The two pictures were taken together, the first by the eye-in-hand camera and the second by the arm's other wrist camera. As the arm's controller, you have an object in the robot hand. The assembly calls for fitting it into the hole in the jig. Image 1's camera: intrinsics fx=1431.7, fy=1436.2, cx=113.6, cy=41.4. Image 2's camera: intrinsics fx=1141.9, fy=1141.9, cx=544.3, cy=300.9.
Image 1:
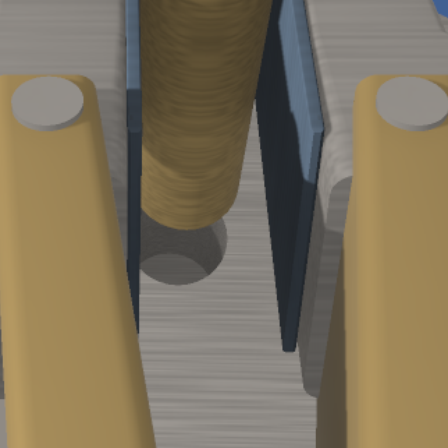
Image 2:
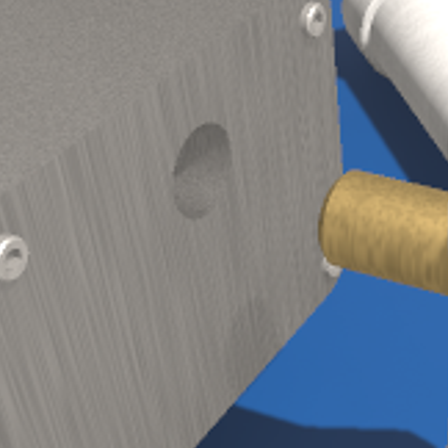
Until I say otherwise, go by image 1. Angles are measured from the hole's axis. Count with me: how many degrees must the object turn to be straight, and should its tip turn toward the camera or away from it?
2 degrees, away from the camera.

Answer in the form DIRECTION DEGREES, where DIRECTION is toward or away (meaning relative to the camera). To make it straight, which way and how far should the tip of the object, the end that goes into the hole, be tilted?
away 2

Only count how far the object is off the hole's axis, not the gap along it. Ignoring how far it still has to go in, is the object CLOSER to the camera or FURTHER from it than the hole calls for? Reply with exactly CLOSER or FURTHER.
CLOSER
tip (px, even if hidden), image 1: [184, 184]
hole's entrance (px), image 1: [177, 236]
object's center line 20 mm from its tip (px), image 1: [194, 91]
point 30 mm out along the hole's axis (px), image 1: [190, 125]
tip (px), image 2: [337, 215]
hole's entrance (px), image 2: [203, 171]
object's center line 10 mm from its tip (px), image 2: [420, 236]
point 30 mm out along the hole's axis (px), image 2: [440, 238]
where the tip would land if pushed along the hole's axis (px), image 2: [198, 176]
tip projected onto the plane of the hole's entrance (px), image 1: [177, 245]

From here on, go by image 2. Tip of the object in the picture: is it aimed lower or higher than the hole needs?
lower

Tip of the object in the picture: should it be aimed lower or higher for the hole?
higher
